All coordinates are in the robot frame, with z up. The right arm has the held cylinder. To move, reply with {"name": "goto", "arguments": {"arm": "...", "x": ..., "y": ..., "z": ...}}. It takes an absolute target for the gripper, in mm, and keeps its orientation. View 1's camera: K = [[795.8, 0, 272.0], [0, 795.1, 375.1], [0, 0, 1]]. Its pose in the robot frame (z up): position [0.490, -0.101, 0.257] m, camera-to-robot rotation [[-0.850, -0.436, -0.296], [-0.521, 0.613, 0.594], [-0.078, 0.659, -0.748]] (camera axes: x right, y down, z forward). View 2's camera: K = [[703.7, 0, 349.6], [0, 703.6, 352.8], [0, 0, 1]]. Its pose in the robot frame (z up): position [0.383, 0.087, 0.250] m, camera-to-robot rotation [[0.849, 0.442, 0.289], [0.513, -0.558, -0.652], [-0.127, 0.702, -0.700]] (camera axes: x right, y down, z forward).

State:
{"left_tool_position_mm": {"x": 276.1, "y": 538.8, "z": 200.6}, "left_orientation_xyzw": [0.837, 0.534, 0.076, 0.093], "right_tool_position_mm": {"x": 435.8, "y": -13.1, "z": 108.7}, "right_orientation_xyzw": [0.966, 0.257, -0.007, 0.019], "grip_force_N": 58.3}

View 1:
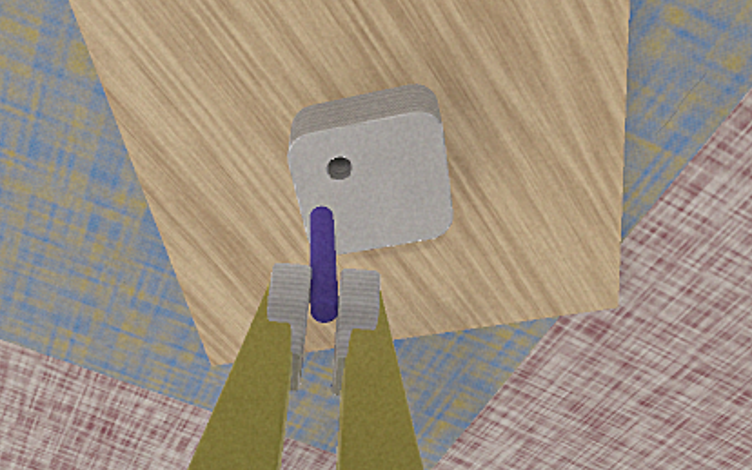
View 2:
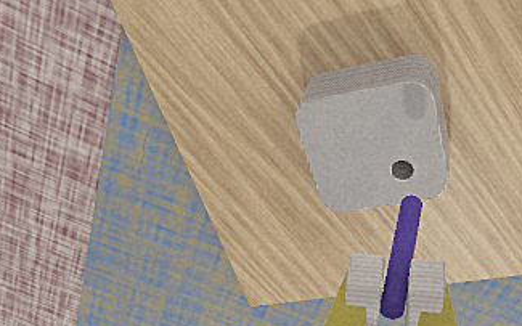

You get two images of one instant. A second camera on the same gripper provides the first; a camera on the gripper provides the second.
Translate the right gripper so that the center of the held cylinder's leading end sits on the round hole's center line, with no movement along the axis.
{"name": "goto", "arguments": {"arm": "right", "x": 433.5, "y": -17.4, "z": 108.7}}

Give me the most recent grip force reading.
58.3 N
